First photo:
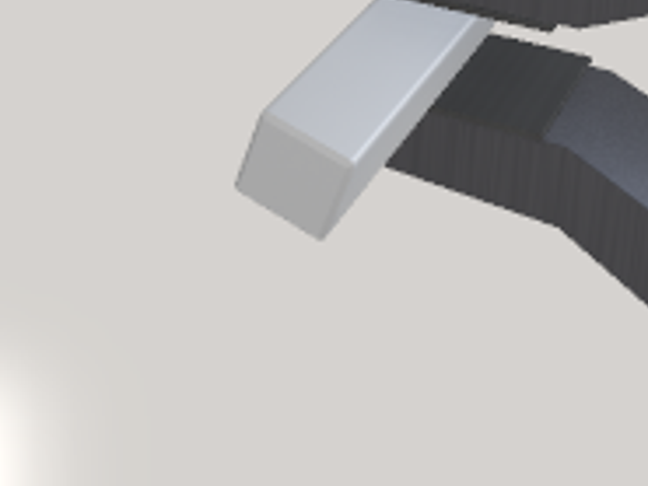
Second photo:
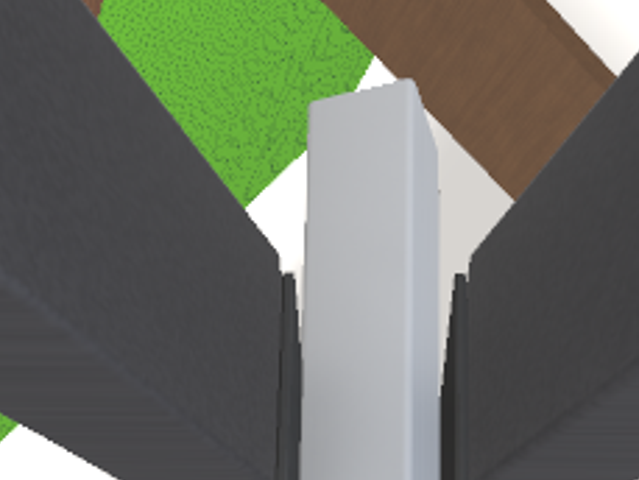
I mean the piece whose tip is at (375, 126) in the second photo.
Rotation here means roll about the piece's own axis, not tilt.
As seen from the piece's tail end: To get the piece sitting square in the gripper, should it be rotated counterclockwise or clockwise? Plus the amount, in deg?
clockwise, 18 deg
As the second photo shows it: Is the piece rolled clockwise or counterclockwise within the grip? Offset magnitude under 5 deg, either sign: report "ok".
counterclockwise
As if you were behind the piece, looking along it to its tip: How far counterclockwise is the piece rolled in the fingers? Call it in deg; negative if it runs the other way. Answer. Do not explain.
18
